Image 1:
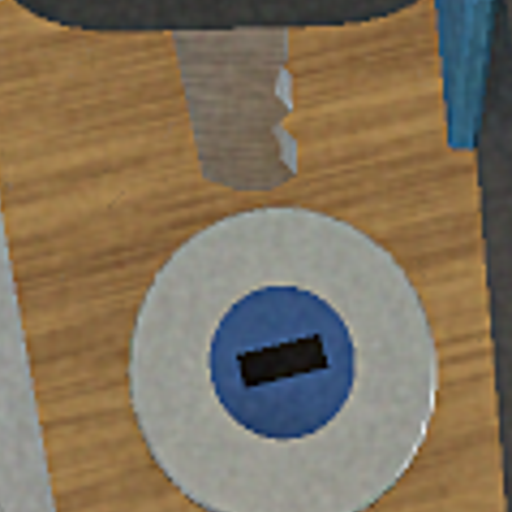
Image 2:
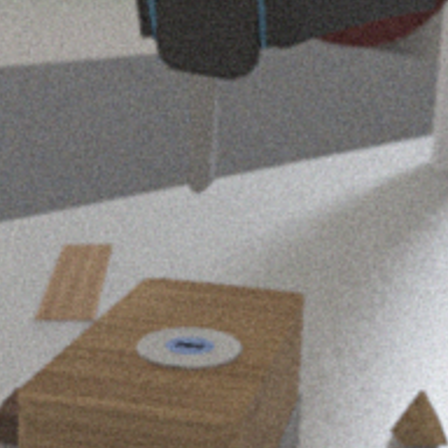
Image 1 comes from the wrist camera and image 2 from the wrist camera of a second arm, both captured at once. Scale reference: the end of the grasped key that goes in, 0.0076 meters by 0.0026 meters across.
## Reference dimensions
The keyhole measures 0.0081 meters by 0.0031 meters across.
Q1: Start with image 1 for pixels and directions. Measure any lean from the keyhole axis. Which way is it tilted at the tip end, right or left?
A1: right
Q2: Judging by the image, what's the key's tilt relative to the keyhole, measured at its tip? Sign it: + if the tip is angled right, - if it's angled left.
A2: 4°
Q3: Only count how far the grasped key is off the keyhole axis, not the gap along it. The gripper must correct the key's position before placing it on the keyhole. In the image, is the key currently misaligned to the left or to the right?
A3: To the left
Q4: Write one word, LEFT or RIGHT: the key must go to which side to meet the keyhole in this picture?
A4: RIGHT
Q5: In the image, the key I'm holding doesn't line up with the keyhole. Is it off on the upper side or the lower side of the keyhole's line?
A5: upper
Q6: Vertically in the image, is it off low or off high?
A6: High
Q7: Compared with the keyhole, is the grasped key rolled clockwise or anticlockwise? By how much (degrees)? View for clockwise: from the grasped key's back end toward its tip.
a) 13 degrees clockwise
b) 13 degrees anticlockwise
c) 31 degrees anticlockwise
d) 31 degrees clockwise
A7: a
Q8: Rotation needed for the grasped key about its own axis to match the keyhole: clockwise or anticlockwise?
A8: anticlockwise
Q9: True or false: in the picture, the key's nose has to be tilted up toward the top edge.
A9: True
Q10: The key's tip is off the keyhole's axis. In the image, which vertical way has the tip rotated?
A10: Down
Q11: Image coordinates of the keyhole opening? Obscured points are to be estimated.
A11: (282, 361)
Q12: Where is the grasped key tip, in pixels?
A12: (254, 174)
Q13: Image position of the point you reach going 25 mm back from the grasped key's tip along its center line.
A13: (232, 37)
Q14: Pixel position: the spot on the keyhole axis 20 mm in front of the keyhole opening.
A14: (286, 305)
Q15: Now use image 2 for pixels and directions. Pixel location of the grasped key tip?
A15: (198, 191)
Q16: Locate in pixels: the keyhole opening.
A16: (190, 345)
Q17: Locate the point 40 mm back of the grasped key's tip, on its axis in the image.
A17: (207, 35)
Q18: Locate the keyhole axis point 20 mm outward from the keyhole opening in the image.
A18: (192, 275)
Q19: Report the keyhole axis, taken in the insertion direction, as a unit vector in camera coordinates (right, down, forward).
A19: [-0.06, 0.97, 0.24]
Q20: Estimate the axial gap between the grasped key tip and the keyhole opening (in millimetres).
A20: 44 mm
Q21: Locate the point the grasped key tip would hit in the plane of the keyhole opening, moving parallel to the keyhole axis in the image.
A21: (192, 351)
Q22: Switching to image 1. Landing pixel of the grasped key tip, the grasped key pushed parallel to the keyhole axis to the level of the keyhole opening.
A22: (251, 320)
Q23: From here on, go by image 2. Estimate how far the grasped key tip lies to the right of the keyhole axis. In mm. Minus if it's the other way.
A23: +1
